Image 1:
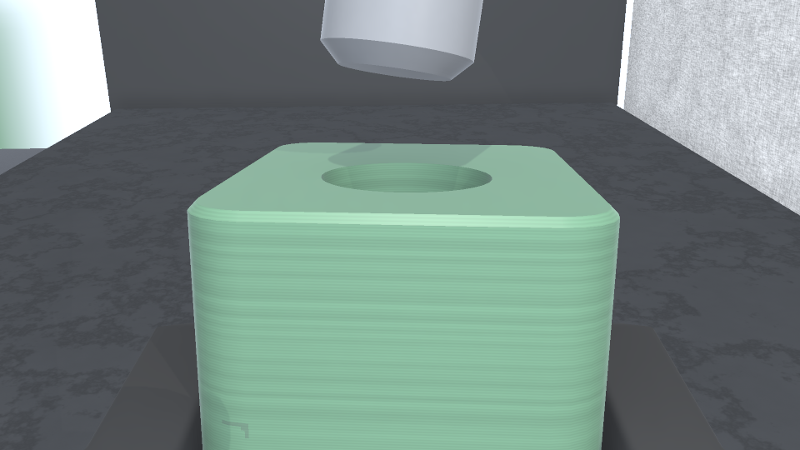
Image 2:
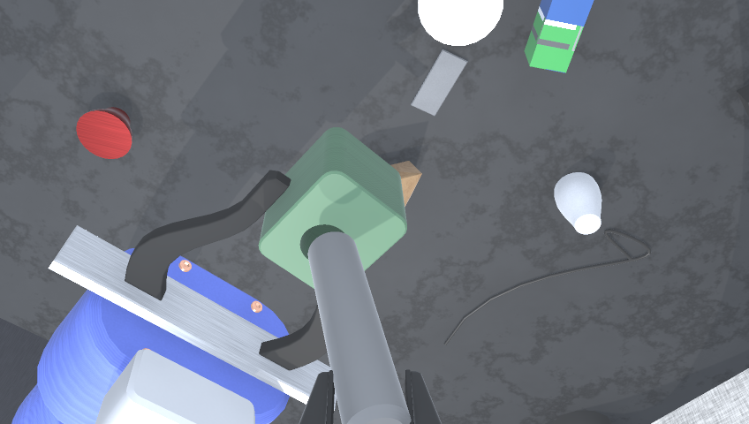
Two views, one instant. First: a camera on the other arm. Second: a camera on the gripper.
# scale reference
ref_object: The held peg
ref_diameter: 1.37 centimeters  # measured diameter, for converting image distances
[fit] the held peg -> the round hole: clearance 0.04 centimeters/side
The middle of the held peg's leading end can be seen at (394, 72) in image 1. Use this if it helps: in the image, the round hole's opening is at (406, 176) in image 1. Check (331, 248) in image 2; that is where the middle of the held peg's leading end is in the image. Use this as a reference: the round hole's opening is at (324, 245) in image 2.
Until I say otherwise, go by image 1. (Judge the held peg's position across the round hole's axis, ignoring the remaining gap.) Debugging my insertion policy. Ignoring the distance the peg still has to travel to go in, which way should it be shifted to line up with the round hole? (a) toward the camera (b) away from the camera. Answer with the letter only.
a
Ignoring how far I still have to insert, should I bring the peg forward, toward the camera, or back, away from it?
I should bring it forward.
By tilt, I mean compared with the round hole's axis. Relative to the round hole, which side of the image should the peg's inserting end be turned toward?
Right
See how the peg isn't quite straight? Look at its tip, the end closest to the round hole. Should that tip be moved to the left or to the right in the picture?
Right
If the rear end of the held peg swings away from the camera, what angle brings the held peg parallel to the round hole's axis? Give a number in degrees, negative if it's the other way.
-6
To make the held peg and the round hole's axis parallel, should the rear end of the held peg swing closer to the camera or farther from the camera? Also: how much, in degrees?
6° closer
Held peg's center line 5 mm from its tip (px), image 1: (402, 15)
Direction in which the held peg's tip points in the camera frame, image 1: [-0.14, 0.98, 0.14]
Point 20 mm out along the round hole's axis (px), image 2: (322, 288)
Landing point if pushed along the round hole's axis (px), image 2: (332, 231)
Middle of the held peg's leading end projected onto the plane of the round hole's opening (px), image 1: (394, 166)
